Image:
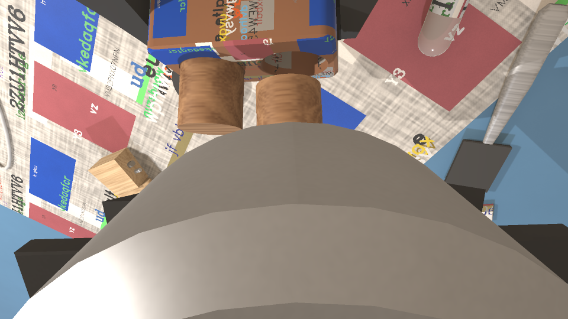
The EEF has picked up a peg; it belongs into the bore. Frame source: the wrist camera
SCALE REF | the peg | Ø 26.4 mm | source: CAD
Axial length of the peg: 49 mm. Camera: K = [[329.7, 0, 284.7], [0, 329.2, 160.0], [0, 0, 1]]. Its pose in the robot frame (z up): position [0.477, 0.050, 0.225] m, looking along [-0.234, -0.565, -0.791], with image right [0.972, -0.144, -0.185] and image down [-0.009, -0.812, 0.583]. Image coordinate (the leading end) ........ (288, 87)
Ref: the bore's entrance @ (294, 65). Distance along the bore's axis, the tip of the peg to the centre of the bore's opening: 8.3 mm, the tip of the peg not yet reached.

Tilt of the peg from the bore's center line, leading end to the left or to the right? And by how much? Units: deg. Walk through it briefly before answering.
Leading end at (288, 87)
10 mm back along its center line: (289, 110)
If it were straight, that would be at (287, 111)
The difference has a component of 1.1 px to the right
At about 2.48 px/mm, that's 1.1 / 2.48 = 0.4 mm
Its rear end leans asin(0.4 / 10) = 2° that way, so its leading end points to the left
Answer: left, 2 deg
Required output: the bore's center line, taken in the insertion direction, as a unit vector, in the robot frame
[0.00, 0.75, -0.66]
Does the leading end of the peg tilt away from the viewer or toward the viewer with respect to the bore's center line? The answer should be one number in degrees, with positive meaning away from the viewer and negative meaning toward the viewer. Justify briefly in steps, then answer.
Leading end at (288, 87)
10 mm back along its center line: (289, 110)
If it were straight, that would be at (287, 111)
The difference has a component of 0.4 px toward the viewer
At about 0.61 px/mm, that's 0.4 / 0.61 = 0.7 mm
Its rear end leans asin(0.7 / 10) = 4° that way, so its leading end points away from the viewer
Answer: +4
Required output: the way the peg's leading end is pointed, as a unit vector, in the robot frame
[-0.06, 0.71, -0.70]
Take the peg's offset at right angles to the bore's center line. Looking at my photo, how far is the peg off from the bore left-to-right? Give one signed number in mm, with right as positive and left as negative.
-2.3 mm
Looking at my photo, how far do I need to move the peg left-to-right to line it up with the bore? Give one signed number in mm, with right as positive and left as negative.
+2.3 mm
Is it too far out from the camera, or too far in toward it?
Too far out from the camera, 2.2 mm.
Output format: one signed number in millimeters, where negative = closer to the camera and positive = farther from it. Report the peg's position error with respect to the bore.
2.2
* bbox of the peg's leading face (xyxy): [256, 73, 320, 98]
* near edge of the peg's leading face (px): (288, 73)
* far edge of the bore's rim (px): (293, 77)
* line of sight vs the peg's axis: 68 deg
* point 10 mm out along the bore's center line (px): (293, 89)
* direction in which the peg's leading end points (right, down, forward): [-0.03, -0.99, 0.17]
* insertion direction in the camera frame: [0.01, -1.00, 0.10]
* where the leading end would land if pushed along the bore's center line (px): (288, 67)
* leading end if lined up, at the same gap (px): (293, 85)
